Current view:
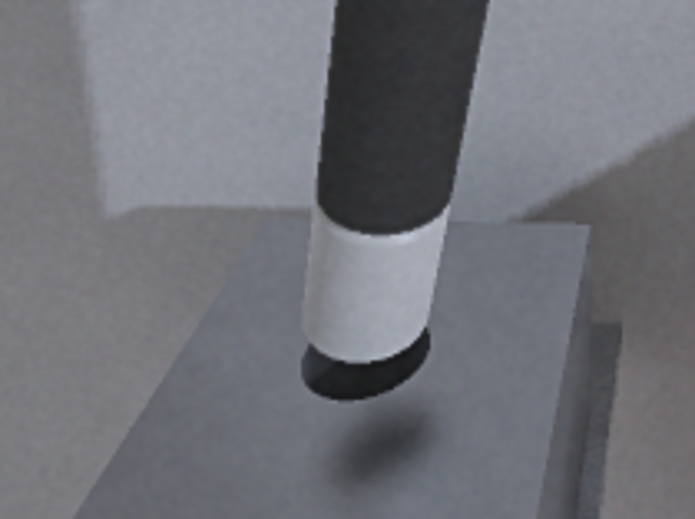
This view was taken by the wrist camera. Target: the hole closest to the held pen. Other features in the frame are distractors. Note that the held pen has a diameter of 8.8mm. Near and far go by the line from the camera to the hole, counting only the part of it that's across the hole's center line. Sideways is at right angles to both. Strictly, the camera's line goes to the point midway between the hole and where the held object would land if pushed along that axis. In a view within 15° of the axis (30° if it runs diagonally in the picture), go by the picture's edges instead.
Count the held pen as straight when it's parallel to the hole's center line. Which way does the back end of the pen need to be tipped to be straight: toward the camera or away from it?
The back end needs to be tipped away from the camera.
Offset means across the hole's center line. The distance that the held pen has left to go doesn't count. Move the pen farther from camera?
Yes
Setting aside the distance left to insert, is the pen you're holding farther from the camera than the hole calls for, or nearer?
Nearer
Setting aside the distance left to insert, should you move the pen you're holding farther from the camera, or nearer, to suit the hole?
Farther
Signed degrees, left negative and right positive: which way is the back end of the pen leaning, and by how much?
+9°
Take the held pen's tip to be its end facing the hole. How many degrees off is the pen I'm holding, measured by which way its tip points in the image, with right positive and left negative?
-9°
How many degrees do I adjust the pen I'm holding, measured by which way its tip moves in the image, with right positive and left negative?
9°
